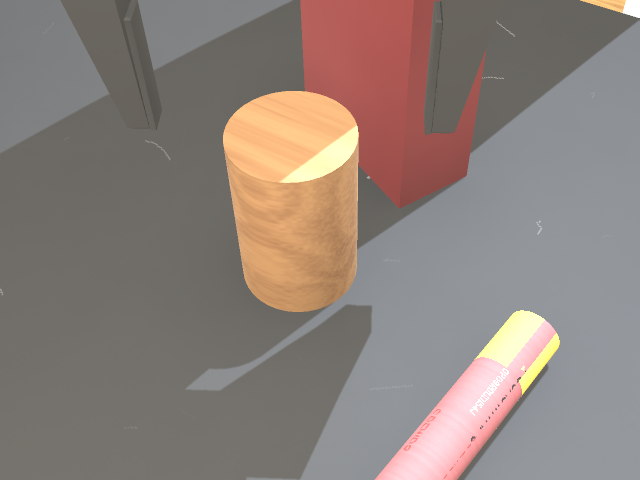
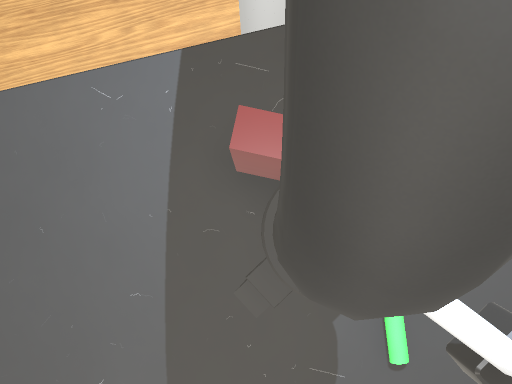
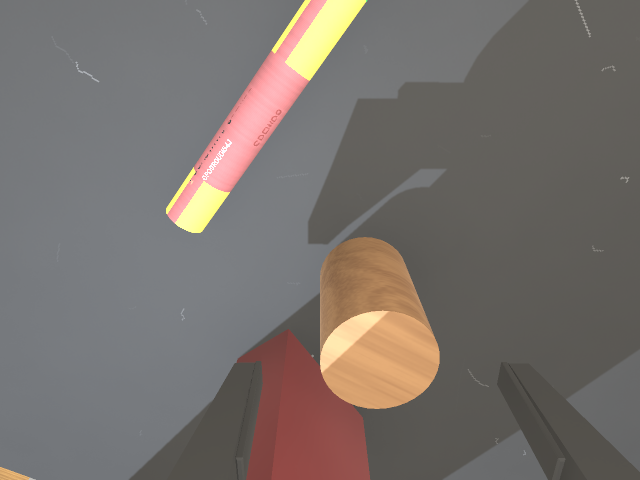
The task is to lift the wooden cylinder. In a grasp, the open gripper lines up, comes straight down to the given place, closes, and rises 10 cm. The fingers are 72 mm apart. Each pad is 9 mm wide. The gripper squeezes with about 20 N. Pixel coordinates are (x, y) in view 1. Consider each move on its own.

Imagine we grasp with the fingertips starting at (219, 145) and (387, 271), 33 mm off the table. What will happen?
It's held firmly, and lifts cleanly.

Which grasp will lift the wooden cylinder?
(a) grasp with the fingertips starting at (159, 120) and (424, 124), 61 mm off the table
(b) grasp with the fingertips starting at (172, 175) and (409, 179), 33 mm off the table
(b)

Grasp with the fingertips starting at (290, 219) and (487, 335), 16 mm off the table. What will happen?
A finger hits the wooden cylinder on the way in.

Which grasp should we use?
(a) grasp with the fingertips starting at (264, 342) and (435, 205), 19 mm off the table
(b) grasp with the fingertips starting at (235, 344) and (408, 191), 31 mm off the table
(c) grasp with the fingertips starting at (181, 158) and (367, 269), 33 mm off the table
(c)
